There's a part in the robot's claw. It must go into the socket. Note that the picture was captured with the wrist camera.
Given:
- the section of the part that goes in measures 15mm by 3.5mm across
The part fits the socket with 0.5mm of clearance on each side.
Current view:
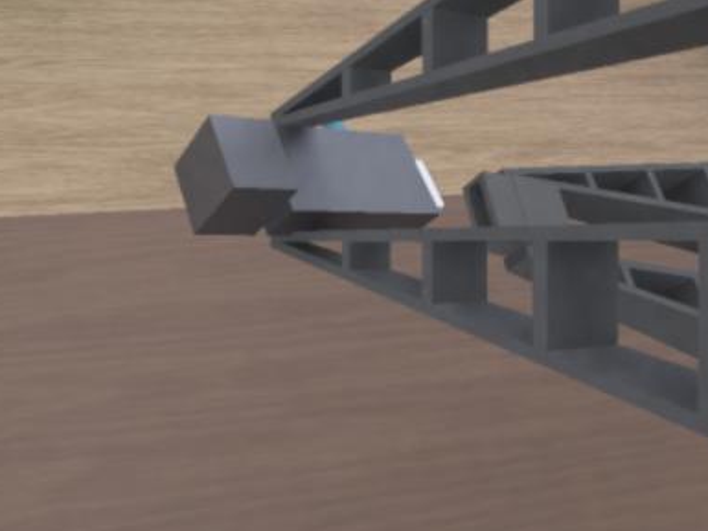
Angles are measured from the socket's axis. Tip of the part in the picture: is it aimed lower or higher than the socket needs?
higher
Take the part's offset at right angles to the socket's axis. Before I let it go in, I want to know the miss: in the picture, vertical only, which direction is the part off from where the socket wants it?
Up
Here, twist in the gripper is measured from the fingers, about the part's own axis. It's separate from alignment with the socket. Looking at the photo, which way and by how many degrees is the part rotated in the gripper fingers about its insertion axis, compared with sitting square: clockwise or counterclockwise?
counterclockwise, 31°
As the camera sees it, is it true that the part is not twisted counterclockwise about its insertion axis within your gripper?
No
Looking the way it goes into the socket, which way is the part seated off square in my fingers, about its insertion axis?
Counterclockwise
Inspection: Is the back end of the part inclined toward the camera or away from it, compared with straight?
The back end is inclined 14° toward the camera.
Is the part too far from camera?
Yes
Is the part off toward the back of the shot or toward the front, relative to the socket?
Toward the back
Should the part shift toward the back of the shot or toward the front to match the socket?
Toward the front
